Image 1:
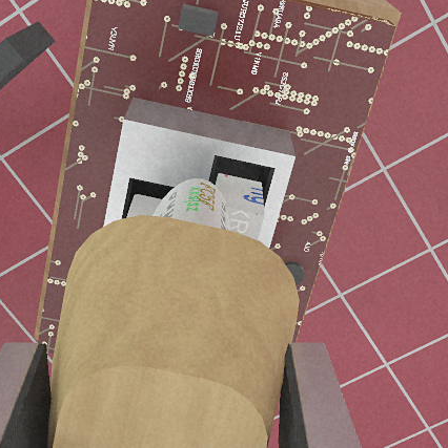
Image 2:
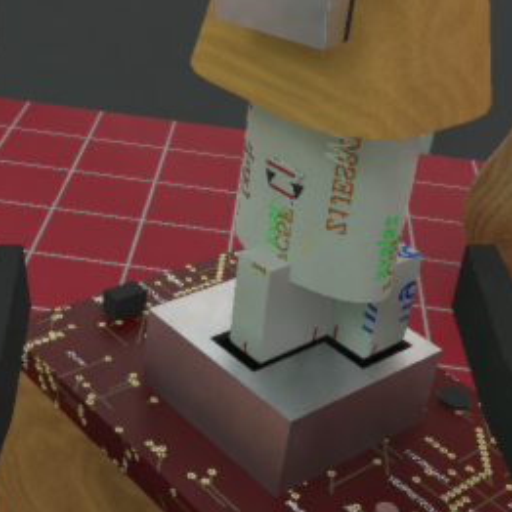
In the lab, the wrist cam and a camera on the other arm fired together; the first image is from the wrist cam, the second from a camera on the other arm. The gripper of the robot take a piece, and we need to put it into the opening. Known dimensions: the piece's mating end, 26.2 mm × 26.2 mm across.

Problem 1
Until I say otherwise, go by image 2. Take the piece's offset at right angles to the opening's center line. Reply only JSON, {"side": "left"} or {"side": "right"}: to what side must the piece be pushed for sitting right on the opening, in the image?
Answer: {"side": "left"}
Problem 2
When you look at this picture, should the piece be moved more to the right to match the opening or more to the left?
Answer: left
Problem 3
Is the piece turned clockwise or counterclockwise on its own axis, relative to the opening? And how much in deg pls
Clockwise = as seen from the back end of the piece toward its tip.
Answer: 0°
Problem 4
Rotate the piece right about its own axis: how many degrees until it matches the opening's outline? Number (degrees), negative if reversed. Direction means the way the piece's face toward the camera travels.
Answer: 0
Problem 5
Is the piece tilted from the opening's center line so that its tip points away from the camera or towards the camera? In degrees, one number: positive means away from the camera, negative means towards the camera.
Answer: 0
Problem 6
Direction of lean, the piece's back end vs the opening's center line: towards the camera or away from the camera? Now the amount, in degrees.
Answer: 0°
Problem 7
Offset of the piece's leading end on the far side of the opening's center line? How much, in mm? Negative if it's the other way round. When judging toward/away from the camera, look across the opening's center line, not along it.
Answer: -1
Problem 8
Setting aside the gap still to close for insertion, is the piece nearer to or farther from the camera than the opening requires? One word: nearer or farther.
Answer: nearer
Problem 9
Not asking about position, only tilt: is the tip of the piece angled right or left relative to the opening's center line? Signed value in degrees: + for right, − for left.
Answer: 2
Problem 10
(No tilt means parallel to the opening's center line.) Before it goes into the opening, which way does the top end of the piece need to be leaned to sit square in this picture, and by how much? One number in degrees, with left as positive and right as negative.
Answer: -2°
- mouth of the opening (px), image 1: [192, 215]
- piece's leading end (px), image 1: [189, 220]
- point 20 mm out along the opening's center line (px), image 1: [187, 259]
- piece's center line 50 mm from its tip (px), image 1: [170, 355]
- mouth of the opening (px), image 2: [294, 329]
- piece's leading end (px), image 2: [298, 330]
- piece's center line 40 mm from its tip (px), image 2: [330, 119]
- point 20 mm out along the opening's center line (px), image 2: [312, 231]
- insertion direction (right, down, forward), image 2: [-0.09, 0.84, 0.53]
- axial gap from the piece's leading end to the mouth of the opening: 0 mm
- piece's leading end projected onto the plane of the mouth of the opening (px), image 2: [298, 332]
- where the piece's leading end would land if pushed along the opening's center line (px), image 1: [189, 219]
